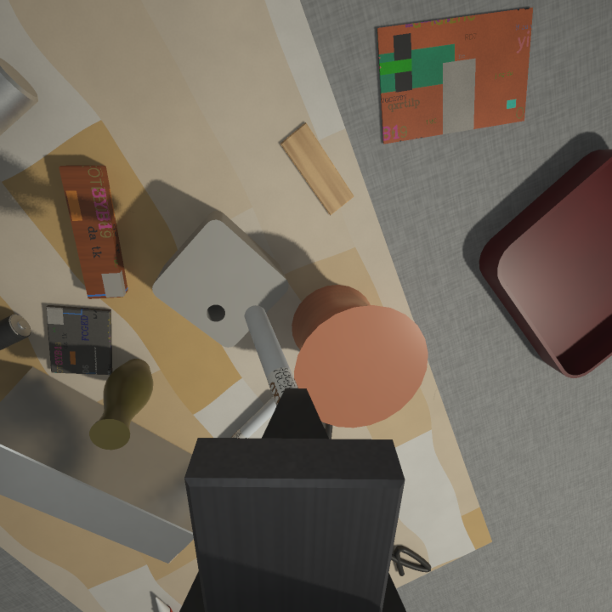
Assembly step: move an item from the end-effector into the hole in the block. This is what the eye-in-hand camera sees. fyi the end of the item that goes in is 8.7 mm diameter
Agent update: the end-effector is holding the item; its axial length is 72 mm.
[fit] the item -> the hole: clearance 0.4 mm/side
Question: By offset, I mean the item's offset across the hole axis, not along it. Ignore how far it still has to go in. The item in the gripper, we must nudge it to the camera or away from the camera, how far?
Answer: Away from the camera, 16.4 mm.
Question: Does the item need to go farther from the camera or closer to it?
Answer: Farther from the camera, by 16.4 mm.
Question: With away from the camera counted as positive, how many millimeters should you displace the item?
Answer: 16.4 mm
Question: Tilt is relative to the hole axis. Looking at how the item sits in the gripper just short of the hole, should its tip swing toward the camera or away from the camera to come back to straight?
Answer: Its tip should swing 17° away from the camera.
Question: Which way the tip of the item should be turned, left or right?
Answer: It should be turned to the right.
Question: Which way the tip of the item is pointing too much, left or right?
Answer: It points too much to the left.
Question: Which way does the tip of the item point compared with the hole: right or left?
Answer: Left
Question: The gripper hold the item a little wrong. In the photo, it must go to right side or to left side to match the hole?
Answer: Left side
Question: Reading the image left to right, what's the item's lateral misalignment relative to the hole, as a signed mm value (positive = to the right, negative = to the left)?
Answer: +17.2 mm
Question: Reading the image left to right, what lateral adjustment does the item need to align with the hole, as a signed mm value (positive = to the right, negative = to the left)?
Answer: -17.2 mm
